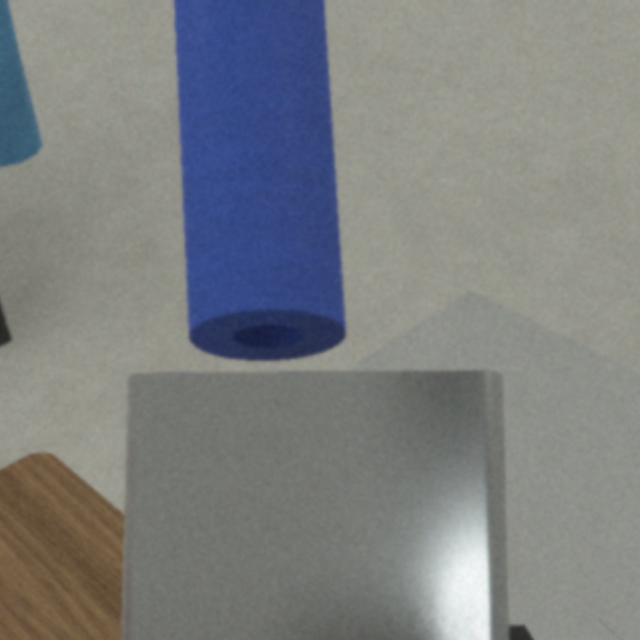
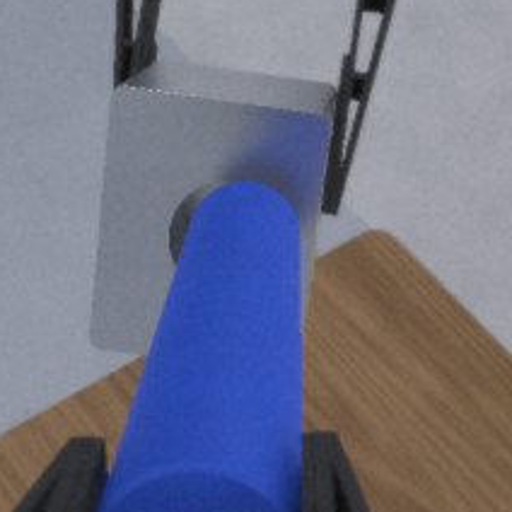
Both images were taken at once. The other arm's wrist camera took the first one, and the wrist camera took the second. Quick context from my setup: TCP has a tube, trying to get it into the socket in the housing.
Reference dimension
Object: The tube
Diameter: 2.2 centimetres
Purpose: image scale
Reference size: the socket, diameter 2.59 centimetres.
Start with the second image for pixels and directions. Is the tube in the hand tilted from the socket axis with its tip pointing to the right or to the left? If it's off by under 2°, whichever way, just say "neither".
left
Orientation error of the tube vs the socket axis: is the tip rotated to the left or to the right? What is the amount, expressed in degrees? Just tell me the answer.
3° left
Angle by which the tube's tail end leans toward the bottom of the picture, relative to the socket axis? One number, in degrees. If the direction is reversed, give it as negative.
1
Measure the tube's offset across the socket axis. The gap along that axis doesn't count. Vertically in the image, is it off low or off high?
High
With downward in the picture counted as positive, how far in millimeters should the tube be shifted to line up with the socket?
+4.2 mm
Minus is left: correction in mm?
-4.3 mm
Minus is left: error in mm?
4.3 mm
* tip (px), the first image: (268, 337)
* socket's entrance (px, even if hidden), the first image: (298, 430)
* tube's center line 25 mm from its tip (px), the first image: (259, 170)
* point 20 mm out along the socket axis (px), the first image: (298, 296)
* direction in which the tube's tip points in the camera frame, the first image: [0.07, 0.99, -0.14]
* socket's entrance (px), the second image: (230, 241)
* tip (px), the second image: (244, 235)
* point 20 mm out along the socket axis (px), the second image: (219, 266)
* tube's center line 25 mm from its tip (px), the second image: (239, 270)
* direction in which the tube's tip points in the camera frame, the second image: [-0.03, -0.29, 0.96]
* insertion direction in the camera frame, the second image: [0.03, -0.28, 0.96]
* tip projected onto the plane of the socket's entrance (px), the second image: (250, 221)
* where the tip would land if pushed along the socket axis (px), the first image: (267, 422)
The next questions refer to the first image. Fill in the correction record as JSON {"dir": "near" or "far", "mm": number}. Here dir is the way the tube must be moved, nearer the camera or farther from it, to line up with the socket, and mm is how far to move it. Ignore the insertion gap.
{"dir": "far", "mm": 4.3}
